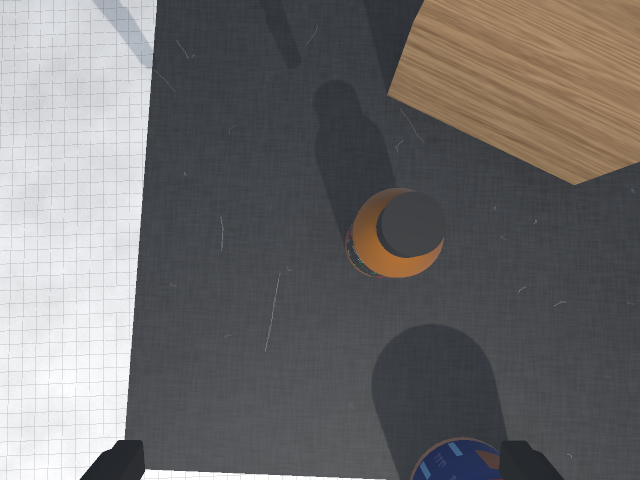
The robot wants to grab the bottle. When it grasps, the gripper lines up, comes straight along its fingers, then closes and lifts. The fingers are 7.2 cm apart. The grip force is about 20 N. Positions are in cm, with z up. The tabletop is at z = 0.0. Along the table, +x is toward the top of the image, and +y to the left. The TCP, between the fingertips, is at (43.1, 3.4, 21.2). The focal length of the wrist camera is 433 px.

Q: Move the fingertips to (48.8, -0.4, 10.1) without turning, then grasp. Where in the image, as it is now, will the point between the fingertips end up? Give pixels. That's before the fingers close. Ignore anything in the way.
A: (402, 231)

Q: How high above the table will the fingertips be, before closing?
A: 10.1 cm

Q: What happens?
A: It's held firmly, and lifts cleanly.
